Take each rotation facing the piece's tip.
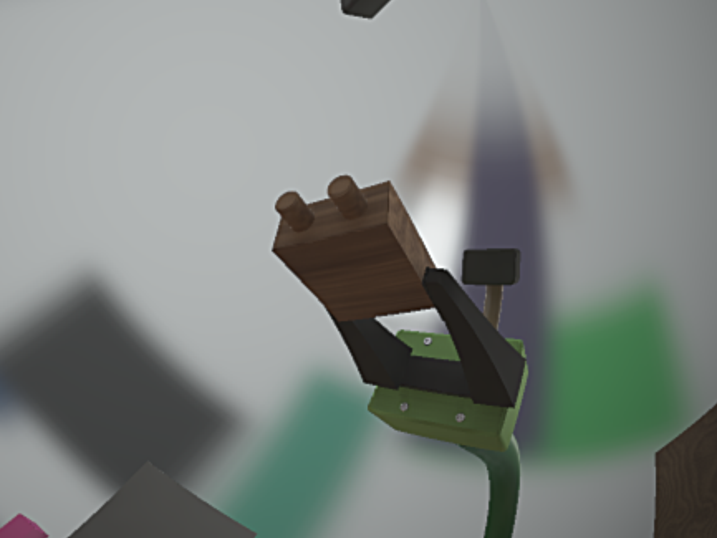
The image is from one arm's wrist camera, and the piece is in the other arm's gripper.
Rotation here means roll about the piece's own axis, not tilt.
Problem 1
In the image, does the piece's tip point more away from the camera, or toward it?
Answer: Toward
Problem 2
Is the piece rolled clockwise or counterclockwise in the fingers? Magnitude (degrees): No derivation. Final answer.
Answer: Counterclockwise, 14.3 degrees
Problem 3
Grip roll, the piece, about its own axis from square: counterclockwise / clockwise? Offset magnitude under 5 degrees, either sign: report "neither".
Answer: Counterclockwise
